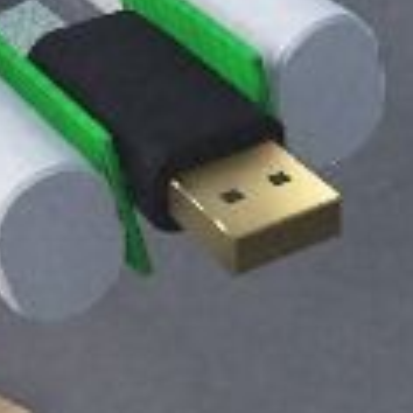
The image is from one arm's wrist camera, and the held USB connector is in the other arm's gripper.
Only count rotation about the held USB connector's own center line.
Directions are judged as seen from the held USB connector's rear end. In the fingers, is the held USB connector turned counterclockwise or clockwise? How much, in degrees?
Counterclockwise, 11°
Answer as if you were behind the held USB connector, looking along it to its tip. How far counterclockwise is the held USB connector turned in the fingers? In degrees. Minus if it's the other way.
11
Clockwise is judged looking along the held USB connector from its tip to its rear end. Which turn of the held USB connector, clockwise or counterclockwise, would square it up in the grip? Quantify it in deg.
Counterclockwise, 11°
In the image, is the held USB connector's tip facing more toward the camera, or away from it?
Toward
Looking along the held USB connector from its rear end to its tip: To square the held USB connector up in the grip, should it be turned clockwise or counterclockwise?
Clockwise
